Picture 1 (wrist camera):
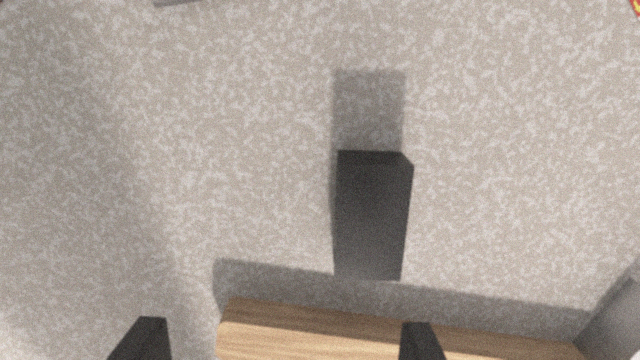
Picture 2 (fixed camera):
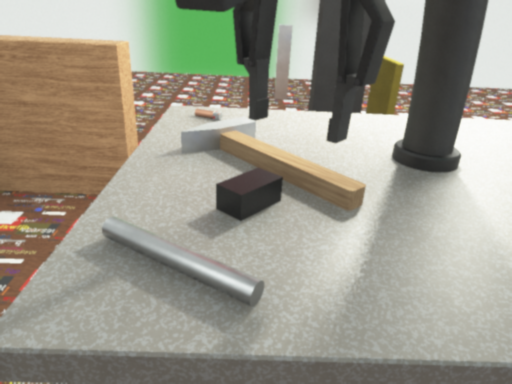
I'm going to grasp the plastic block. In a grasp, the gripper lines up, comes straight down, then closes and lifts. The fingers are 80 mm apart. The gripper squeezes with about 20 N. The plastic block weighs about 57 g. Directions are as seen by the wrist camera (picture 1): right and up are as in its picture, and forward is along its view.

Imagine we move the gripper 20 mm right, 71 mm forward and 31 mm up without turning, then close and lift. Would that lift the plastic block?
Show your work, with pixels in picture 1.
Open fingertips: (261, 224) and (406, 228)
Their height above the table: 12 mm
Way in: clear.
The fingers overlap it by 17 mm from their tips.
Width at the pads: 34 mm
Once gripped, the pads press on it head-on.
Weight: about 57 g
Center of mass: (368, 214), 9 mm horizontally from the middle of where it's gripped
The pads can hold that.
Answer: Yes.

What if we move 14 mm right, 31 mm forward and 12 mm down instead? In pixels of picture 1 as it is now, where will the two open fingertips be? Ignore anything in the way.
(231, 335) and (414, 338)

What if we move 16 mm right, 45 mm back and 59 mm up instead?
(156, 165) and (519, 174)

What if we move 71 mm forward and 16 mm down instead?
(225, 310) and (370, 313)
